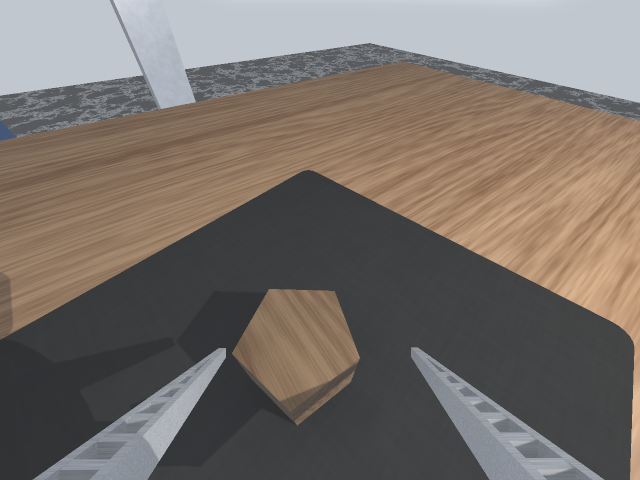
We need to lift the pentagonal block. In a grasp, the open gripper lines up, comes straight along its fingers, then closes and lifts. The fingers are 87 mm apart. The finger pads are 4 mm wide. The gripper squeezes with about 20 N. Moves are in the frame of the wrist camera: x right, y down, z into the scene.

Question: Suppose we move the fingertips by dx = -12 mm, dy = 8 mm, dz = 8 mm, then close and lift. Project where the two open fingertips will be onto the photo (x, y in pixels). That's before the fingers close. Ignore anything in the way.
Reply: (207, 359) and (380, 359)

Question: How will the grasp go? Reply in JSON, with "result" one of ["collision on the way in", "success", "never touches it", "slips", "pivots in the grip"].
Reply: {"result": "success"}

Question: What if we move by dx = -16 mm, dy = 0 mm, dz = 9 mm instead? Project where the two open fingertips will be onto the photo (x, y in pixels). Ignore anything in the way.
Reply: (202, 343) and (373, 343)

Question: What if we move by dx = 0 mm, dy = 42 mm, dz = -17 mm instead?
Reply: (209, 478) and (427, 477)

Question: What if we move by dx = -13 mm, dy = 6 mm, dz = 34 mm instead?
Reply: (227, 336) and (369, 336)
